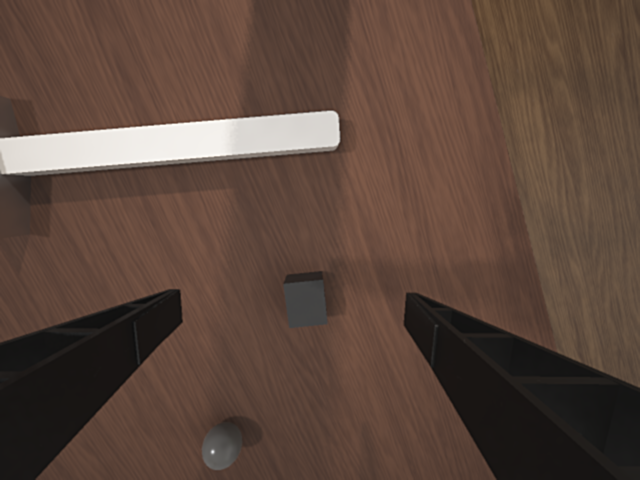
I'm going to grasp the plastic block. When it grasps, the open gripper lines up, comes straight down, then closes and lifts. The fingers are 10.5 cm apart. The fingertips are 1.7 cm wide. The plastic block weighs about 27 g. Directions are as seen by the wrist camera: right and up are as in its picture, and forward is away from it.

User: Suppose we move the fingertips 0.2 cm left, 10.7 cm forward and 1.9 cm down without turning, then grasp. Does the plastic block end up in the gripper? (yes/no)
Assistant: yes

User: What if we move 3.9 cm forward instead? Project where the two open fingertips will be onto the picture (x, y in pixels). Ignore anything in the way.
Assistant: (215, 290) and (384, 292)

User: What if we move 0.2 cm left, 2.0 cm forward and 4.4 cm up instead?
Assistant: (197, 216) and (389, 219)
